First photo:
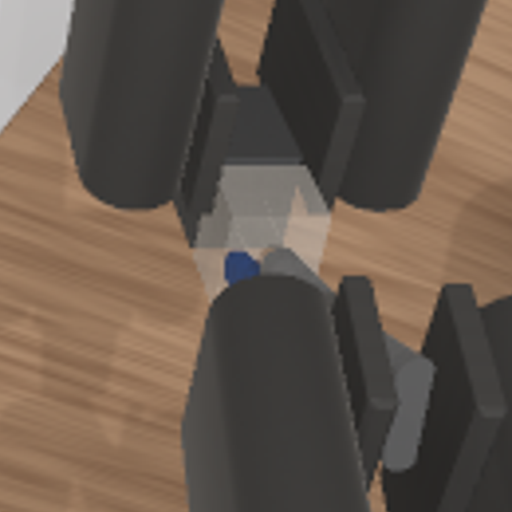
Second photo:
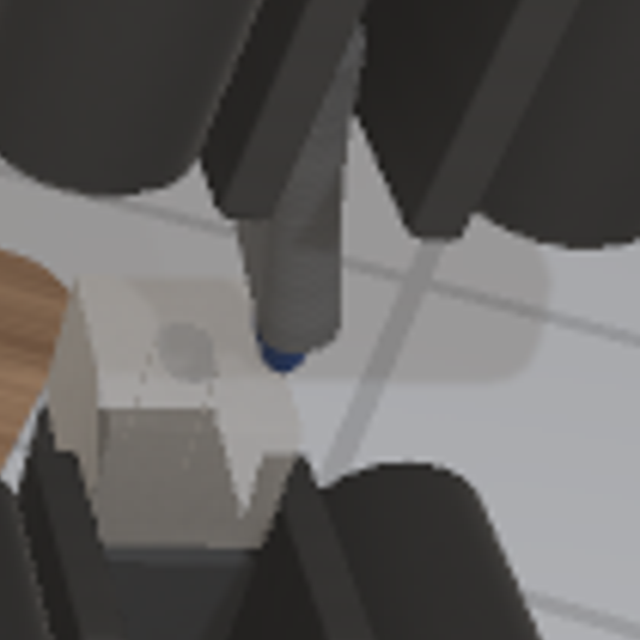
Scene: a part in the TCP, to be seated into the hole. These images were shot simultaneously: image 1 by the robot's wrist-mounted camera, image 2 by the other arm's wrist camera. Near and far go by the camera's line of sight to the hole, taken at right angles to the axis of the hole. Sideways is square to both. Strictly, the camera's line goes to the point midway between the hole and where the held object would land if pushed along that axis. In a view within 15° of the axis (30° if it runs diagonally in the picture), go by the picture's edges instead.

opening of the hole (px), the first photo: (271, 263)
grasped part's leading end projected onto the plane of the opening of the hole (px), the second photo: (273, 366)
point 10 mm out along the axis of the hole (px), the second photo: (234, 201)
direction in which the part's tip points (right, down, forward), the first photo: [-0.31, -0.41, 0.86]
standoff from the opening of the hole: 1.2 mm
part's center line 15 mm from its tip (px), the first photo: (321, 340)
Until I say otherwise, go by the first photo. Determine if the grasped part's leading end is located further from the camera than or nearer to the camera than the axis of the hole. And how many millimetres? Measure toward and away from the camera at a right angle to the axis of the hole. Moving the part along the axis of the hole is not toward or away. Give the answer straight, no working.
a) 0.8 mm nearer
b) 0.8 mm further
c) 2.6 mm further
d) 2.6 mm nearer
d
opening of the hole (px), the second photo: (186, 352)
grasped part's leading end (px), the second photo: (279, 349)
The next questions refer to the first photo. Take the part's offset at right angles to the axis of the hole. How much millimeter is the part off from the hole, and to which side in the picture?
3.2 mm to the left
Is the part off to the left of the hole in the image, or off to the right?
It's off to the left.
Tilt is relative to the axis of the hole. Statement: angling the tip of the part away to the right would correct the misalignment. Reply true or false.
true
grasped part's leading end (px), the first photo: (232, 263)
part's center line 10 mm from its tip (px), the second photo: (286, 229)
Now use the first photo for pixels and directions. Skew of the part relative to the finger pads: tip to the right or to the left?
left
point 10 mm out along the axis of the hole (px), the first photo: (300, 332)
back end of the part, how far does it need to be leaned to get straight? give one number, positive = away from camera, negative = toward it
+3°
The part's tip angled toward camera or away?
away
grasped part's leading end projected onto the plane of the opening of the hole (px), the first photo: (229, 256)
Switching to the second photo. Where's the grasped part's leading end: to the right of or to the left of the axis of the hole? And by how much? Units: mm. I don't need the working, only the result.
right, 4.0 mm
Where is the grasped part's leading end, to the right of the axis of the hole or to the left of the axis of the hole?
right
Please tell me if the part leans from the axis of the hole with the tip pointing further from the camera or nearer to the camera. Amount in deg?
further, 15 degrees
